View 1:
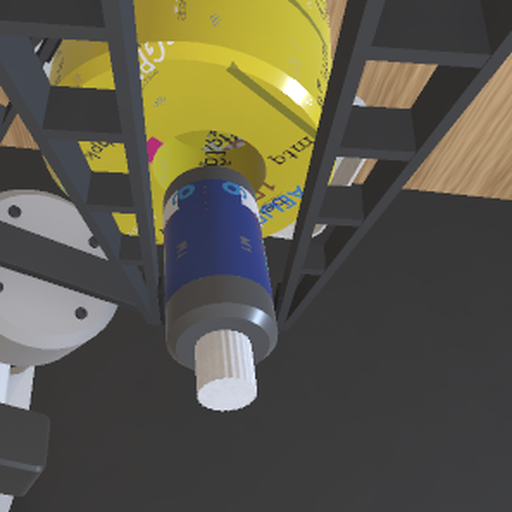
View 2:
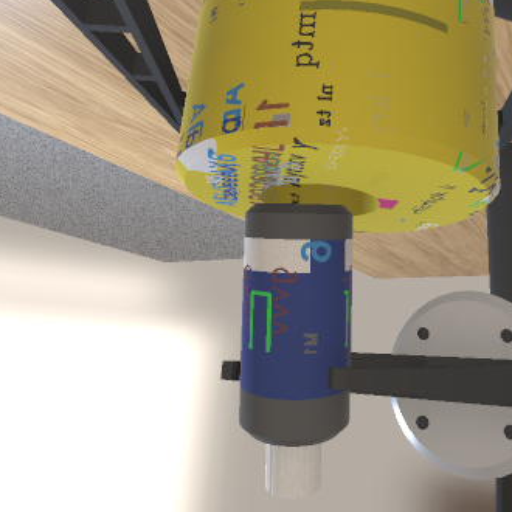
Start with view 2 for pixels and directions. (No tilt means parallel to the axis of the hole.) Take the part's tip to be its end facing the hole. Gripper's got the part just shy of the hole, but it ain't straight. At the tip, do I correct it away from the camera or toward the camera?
Away
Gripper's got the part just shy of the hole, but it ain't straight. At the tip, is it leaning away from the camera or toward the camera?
Toward
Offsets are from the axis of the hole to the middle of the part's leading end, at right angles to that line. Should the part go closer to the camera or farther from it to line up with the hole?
Farther
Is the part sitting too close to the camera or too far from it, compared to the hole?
Too close
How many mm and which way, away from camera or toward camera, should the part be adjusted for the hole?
6 mm away from the camera.
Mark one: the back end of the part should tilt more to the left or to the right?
left
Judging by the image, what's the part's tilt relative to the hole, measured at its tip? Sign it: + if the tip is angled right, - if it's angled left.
-3°
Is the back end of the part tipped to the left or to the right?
right
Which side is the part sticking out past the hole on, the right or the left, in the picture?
left
